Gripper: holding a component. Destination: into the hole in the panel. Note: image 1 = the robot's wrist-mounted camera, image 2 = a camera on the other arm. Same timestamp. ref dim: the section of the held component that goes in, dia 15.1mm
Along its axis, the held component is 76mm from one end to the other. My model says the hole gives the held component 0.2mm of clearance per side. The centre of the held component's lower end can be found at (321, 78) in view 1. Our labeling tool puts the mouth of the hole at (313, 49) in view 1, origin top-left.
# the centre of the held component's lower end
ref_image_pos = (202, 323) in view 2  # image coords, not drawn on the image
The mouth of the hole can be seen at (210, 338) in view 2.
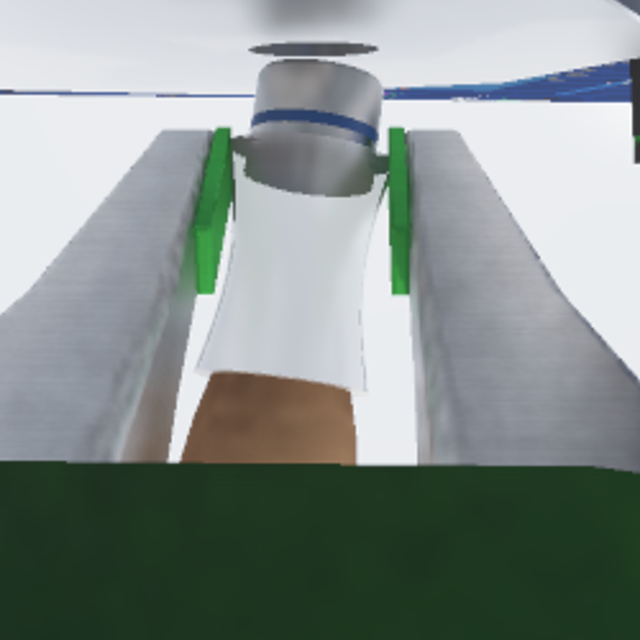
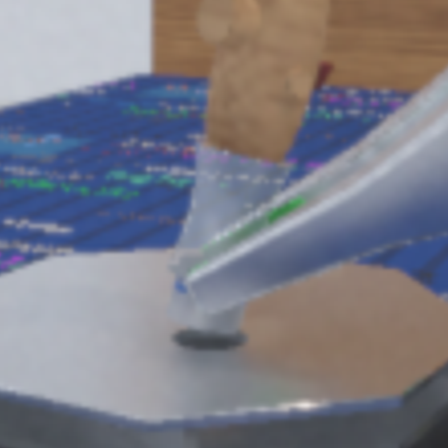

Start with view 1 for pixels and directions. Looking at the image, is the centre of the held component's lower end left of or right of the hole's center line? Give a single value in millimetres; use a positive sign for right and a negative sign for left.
0.9
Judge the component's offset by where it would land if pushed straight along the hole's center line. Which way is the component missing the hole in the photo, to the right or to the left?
It's missing it to the right.
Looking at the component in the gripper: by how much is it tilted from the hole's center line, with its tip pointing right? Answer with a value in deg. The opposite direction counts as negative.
8
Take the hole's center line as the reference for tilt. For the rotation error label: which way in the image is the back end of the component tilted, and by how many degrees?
Left, 8°
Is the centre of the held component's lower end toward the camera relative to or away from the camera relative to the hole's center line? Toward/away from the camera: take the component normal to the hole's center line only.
Away
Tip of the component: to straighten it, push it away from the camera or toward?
Toward
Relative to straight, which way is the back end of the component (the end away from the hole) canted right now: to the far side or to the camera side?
Camera side
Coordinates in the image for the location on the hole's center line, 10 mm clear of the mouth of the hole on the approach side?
(314, 134)
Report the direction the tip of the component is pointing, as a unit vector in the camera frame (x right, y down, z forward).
[0.12, -0.93, 0.35]
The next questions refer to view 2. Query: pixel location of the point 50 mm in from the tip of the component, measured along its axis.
(261, 82)
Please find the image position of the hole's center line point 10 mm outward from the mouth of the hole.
(210, 290)
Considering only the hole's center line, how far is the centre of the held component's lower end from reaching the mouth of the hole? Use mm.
3.3 mm
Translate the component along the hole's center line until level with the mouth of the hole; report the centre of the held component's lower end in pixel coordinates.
(202, 339)
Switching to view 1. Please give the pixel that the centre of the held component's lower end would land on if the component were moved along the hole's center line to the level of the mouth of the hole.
(321, 51)
